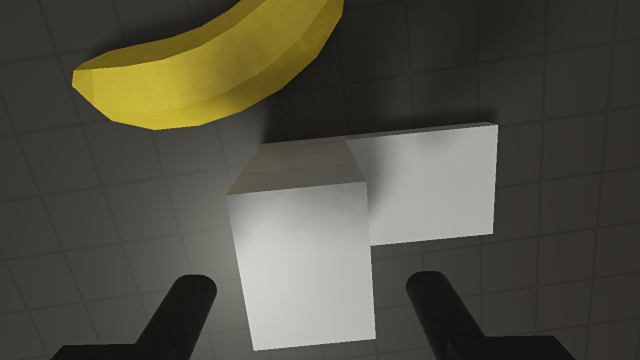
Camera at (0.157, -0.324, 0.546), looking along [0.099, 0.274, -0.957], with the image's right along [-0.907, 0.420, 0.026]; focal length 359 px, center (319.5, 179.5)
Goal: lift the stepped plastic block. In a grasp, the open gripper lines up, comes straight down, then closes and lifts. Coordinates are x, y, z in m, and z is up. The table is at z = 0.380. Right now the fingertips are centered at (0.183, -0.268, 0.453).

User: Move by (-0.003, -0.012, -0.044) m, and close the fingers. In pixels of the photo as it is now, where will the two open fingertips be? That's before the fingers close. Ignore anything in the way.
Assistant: (236, 198) and (374, 196)

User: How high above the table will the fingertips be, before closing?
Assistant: 0.029 m

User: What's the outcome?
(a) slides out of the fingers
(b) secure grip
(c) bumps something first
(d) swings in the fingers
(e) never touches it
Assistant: b

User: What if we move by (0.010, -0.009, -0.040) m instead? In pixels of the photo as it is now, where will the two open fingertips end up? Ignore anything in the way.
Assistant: (210, 222) and (349, 221)

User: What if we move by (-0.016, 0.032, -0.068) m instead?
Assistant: (311, 246) and (423, 244)

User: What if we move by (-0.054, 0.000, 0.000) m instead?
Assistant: (385, 216) and (580, 213)

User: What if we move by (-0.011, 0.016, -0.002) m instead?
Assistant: (277, 313) and (456, 309)

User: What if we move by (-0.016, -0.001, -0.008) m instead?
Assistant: (266, 253) and (443, 250)

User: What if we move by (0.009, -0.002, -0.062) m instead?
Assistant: (230, 214) and (351, 212)

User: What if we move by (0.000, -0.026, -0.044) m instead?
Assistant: (212, 172) and (354, 171)

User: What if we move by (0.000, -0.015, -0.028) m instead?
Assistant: (216, 210) and (371, 209)
